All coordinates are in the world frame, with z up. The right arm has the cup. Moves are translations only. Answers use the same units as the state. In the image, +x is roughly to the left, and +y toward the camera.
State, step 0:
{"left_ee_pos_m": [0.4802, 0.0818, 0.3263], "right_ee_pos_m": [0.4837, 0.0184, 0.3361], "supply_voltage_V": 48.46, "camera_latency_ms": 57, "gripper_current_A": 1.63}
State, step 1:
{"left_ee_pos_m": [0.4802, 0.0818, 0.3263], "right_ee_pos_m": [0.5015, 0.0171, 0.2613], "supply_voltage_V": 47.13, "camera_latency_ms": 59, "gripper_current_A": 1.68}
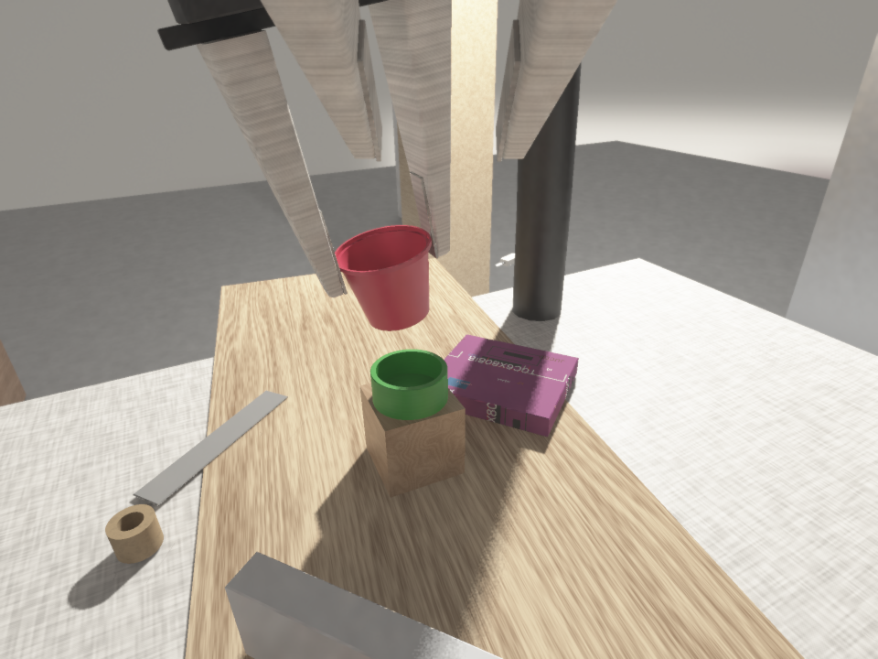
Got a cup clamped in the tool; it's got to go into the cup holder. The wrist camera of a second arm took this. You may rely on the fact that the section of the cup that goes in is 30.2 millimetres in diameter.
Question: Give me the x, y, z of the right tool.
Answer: [0.5015, 0.0171, 0.2613]
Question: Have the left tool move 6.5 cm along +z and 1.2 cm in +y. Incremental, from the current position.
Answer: [0.0000, 0.0120, 0.0650]
